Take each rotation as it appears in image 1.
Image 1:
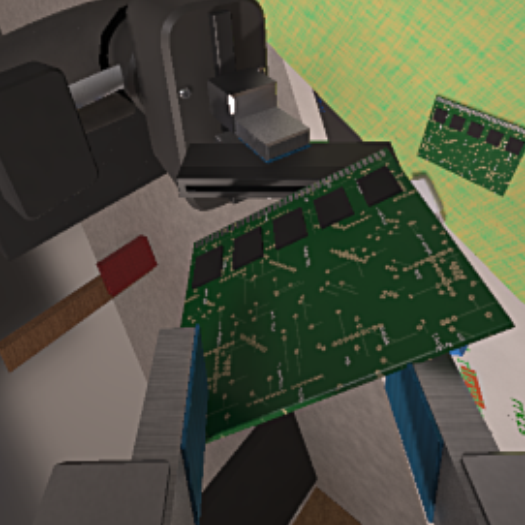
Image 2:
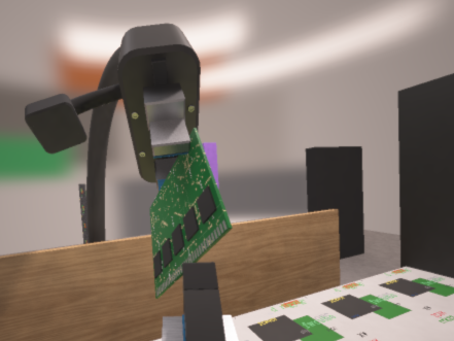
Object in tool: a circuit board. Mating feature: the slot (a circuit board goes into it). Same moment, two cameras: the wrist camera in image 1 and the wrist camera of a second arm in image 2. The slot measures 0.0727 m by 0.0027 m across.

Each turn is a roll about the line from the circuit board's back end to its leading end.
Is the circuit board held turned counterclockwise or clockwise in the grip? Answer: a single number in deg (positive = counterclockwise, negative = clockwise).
27
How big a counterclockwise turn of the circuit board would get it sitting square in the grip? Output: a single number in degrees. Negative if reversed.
-27
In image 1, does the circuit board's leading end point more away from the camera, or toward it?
Away
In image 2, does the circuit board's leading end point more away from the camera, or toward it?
Toward
